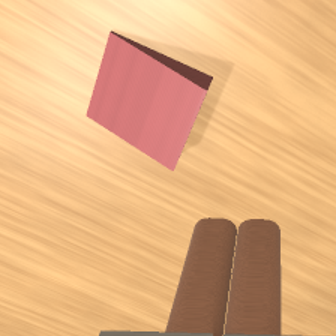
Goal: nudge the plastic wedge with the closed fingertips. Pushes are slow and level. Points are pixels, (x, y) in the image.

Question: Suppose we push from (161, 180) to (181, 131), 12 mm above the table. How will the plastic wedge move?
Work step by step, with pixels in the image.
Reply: In the image, it goes mostly up.
The center of mass is at (158, 106).
The push's line passes right of the center of mass.
Pushing up, right of the center of mass, turns it counterclockwise.
Answer: It slides, and turns counterclockwise by about 25° (seen from above).
